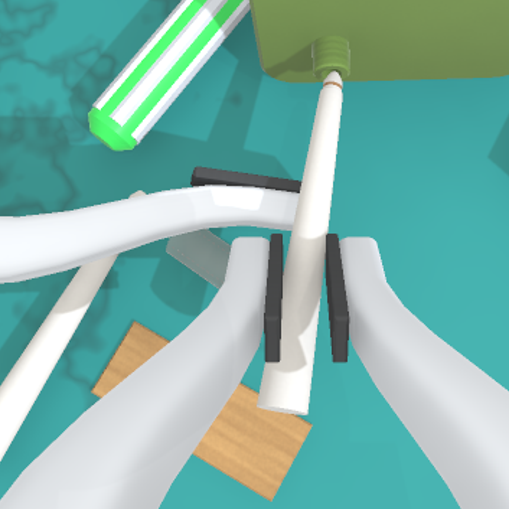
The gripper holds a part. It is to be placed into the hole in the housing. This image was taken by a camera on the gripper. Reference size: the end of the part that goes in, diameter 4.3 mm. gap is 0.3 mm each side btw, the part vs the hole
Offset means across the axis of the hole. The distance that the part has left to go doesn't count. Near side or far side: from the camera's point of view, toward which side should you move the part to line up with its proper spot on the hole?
Far side

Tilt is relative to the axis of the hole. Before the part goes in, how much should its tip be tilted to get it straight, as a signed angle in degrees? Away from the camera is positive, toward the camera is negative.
-8°
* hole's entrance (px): (331, 74)
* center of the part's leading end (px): (334, 74)
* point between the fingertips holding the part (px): (304, 252)
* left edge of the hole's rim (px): (320, 74)
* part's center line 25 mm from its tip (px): (318, 174)
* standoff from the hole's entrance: 2 mm
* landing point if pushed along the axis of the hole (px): (334, 65)
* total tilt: 12°
